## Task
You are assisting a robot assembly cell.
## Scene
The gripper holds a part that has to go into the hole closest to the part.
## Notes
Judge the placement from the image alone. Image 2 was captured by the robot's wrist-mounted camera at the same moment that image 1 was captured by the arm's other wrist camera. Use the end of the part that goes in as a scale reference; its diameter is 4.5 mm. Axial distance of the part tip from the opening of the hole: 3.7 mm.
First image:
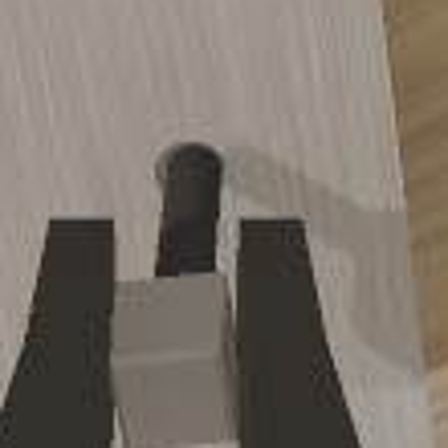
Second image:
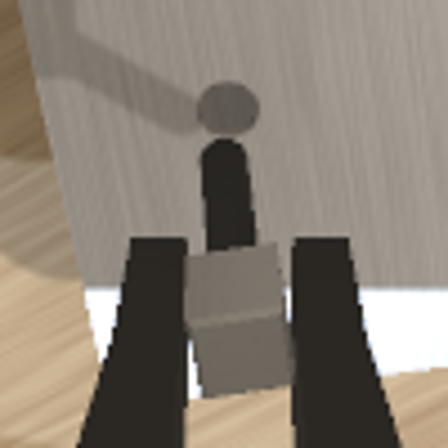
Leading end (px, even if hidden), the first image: (195, 166)
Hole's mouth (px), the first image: (191, 173)
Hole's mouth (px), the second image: (227, 110)
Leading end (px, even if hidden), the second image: (223, 156)
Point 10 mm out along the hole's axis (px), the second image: (226, 163)
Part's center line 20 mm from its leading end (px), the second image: (235, 275)
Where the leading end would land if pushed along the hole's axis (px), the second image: (224, 137)
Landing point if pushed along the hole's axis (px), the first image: (195, 143)

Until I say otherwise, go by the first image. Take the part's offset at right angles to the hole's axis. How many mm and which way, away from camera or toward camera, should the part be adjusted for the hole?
3 mm away from the camera.

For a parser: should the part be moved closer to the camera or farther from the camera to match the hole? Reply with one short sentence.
It should be moved farther from the camera.

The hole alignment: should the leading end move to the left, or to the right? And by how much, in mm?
0 mm

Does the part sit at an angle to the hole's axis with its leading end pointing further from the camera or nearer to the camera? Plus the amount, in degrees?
0°

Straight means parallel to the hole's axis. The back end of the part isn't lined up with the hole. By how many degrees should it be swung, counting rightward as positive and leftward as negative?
+3°

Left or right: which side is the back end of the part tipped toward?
Left
